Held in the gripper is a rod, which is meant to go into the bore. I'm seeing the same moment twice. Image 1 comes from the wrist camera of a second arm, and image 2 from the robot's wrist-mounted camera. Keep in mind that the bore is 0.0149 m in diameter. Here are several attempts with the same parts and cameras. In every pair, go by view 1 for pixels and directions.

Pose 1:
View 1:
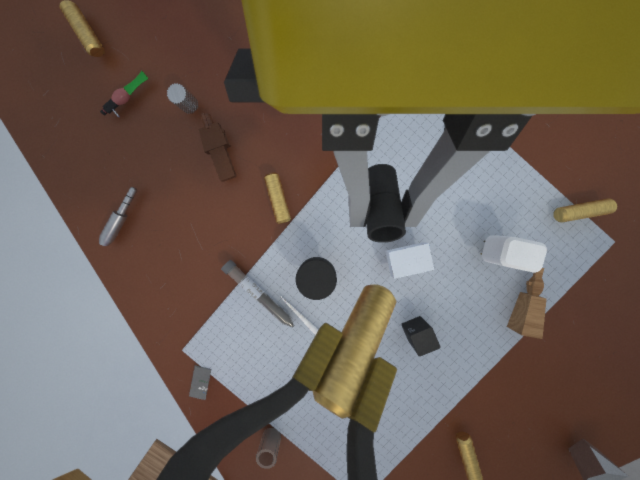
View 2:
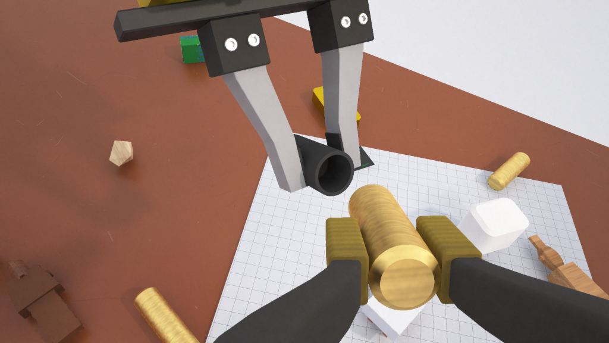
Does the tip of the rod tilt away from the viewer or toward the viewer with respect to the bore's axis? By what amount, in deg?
Away, 17°
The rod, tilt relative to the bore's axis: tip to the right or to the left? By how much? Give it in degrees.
Right, 25°
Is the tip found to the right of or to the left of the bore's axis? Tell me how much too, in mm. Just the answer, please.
Left, 5 mm
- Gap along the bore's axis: 28 mm

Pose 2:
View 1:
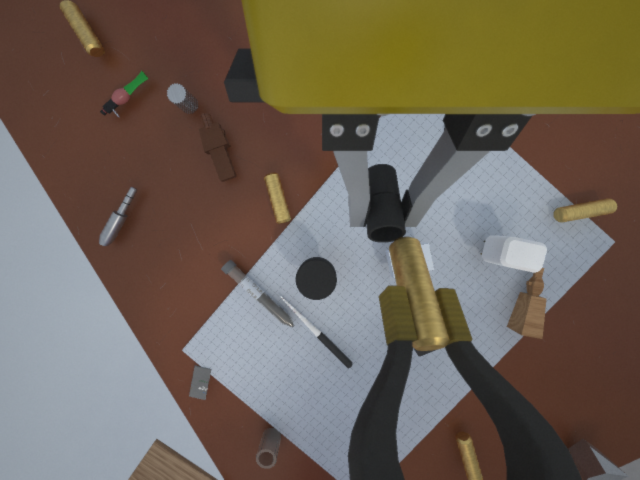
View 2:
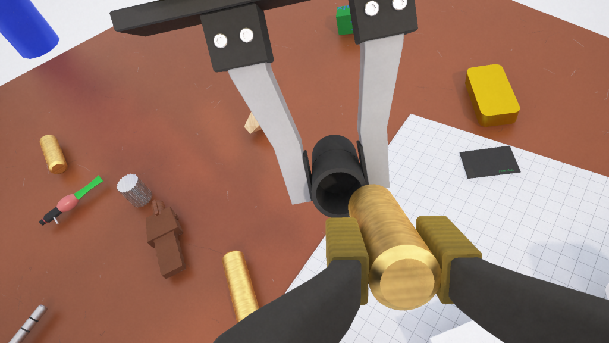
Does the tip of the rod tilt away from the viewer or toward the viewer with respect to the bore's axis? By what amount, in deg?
Away, 7°
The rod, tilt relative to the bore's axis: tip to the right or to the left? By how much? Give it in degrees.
Left, 4°
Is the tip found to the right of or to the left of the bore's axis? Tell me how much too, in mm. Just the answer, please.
Right, 7 mm
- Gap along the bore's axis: 2 mm

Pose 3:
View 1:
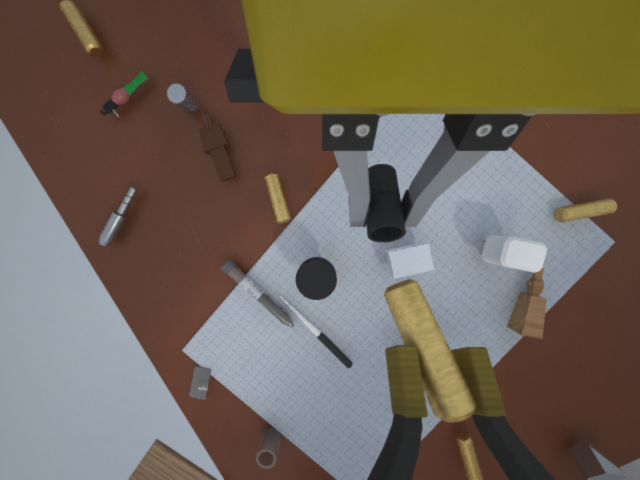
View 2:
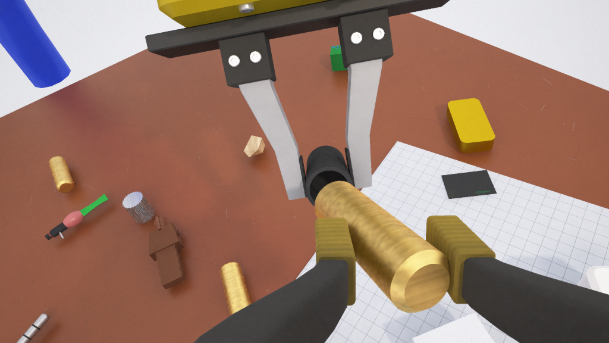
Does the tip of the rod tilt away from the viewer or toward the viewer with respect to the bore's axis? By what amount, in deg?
Toward, 11°
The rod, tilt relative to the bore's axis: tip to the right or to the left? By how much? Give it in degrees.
Left, 17°
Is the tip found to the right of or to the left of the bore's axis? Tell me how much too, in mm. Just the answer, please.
Right, 2 mm
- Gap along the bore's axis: 26 mm

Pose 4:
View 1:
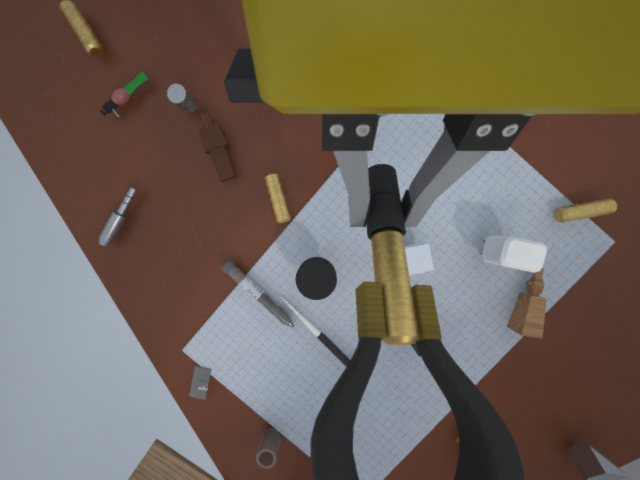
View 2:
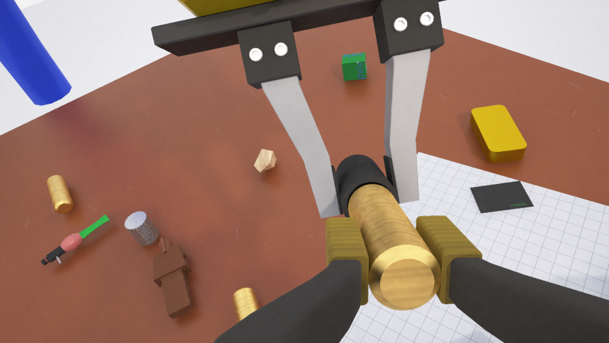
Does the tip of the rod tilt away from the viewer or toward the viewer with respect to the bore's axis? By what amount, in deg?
0°
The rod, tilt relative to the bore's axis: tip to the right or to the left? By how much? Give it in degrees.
0°
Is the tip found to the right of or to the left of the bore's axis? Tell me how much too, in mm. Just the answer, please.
0 mm
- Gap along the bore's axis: 0 mm

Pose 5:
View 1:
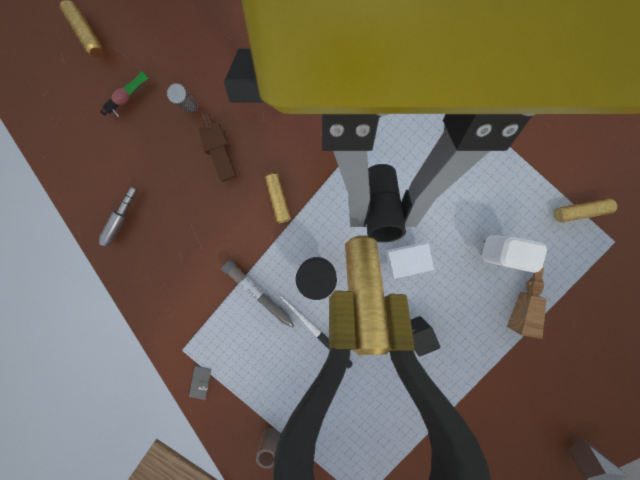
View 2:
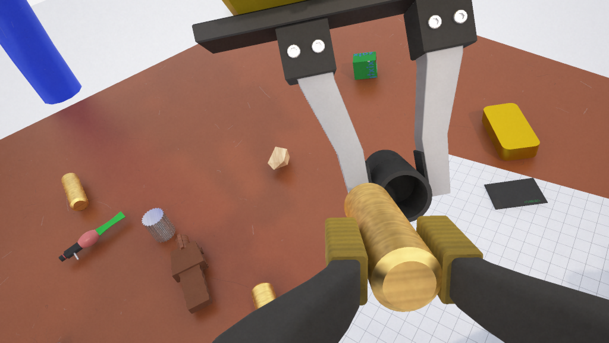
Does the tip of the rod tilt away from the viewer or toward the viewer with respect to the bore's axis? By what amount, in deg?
Toward, 2°
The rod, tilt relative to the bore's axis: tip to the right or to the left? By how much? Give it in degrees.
Left, 2°
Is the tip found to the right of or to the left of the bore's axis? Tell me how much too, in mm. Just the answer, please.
Left, 12 mm
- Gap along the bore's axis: 4 mm

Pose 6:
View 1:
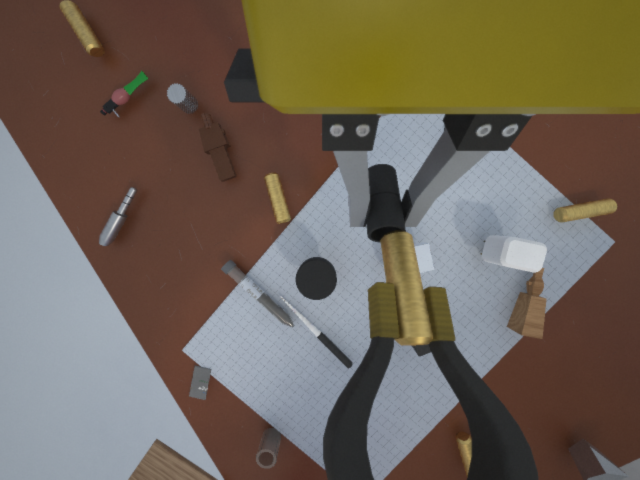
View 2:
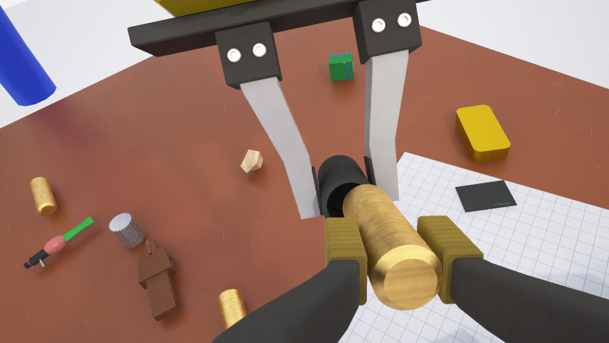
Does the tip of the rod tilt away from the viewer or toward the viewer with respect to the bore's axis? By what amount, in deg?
Toward, 1°
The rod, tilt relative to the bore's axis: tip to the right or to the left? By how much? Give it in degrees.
Left, 2°
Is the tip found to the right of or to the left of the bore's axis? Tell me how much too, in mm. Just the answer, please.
Right, 4 mm
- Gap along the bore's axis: 0 mm
